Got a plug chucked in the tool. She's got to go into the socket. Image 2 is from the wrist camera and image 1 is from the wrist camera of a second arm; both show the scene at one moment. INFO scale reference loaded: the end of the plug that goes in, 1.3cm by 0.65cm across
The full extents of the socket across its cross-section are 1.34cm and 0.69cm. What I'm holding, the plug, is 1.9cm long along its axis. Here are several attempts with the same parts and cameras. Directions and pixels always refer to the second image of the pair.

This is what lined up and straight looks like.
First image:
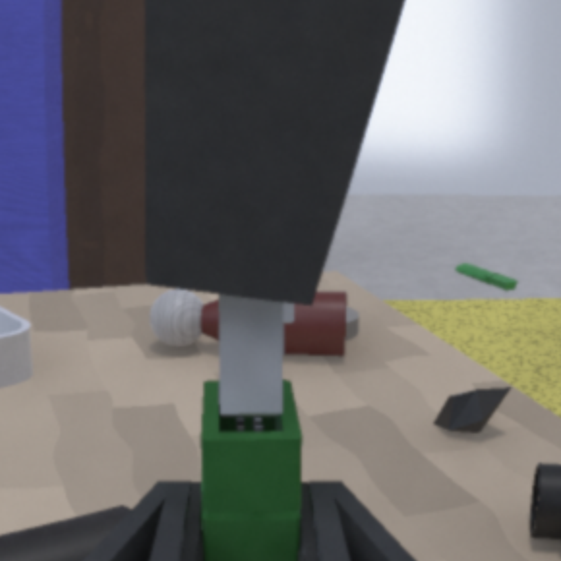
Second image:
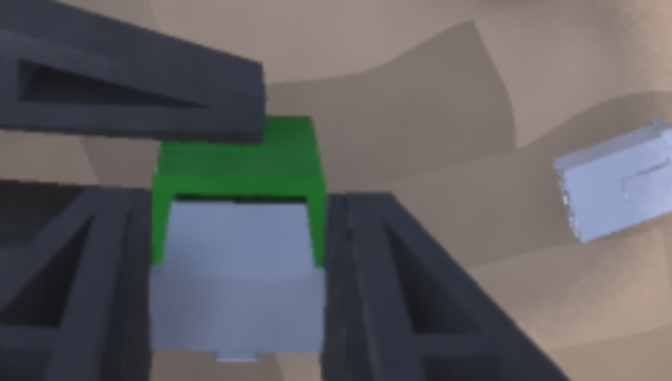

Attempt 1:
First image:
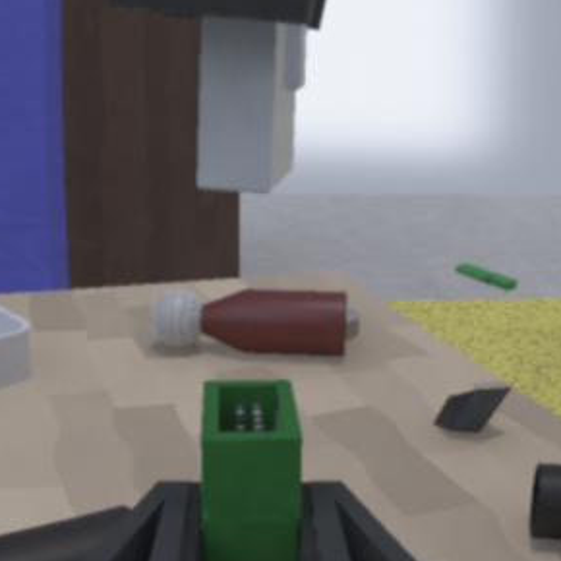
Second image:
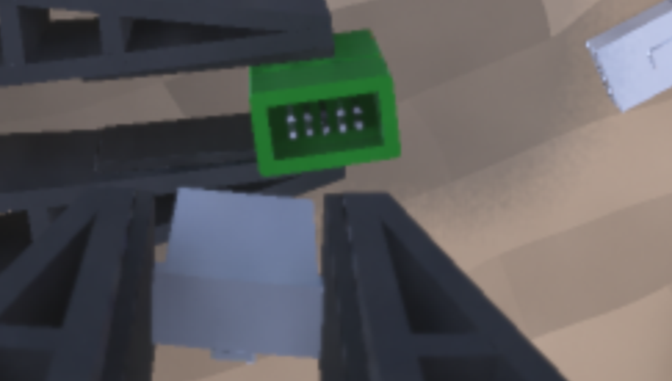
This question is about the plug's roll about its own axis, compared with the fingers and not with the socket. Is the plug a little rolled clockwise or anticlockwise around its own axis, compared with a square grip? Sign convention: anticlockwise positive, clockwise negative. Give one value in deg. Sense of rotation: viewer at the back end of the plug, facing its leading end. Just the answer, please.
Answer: -4
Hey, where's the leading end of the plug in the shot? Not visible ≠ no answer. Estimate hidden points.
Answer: (243, 222)

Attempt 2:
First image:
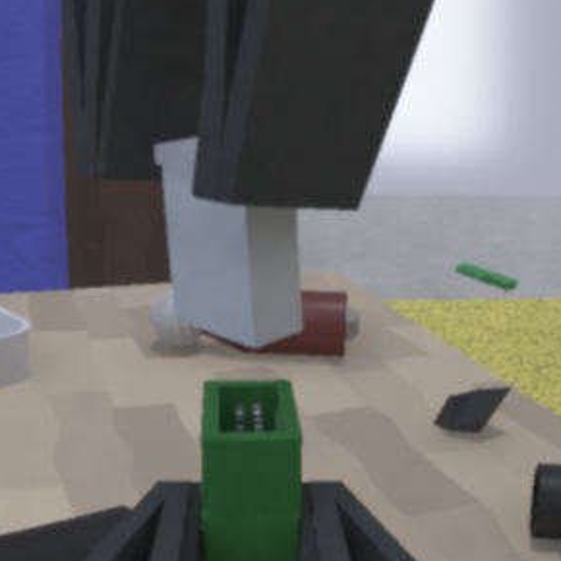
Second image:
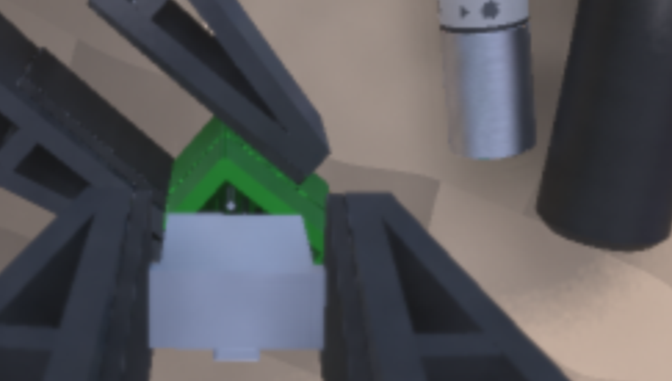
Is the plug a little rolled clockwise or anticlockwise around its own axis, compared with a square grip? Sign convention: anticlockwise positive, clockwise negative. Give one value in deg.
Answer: 0
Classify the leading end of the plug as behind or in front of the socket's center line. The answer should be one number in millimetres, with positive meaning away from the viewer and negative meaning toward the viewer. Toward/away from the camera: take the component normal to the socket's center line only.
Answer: -4
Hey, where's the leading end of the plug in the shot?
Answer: (234, 245)

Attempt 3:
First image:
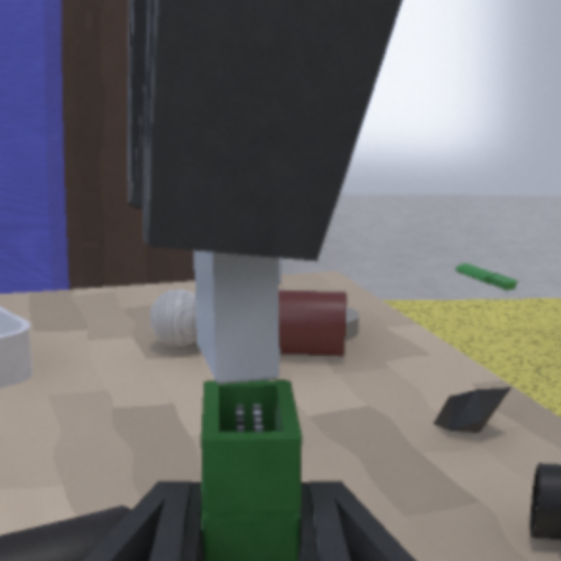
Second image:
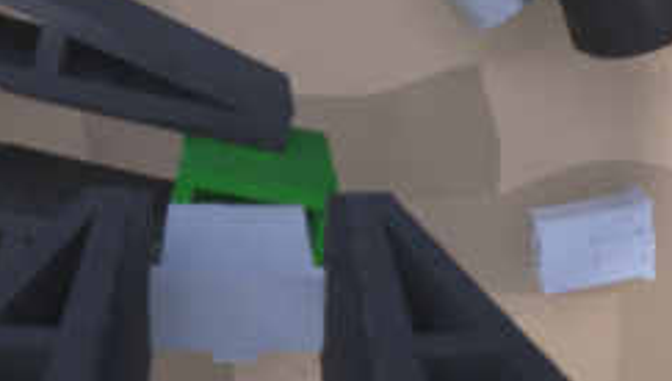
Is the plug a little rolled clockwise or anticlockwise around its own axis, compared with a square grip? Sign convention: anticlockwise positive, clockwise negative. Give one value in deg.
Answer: 0
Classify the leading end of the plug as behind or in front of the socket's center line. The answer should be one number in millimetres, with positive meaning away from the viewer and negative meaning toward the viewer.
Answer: -2
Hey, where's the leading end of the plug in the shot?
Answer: (235, 235)
